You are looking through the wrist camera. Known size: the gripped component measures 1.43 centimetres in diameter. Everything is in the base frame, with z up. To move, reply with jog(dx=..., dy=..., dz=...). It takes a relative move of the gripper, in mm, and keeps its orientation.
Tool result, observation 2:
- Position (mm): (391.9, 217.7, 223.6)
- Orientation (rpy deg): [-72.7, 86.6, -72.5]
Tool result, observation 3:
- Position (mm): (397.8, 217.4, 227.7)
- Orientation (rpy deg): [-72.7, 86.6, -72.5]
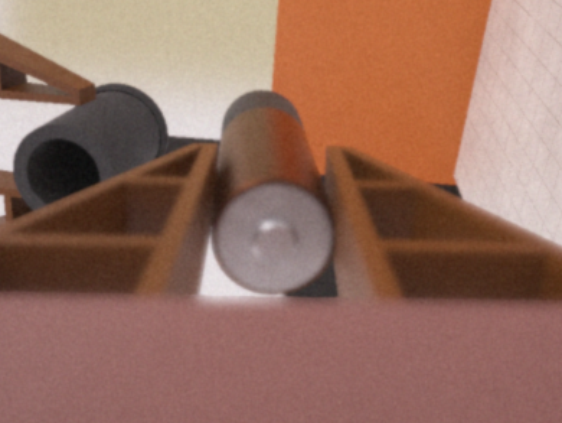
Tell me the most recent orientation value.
[-72.7, 86.6, -72.5]
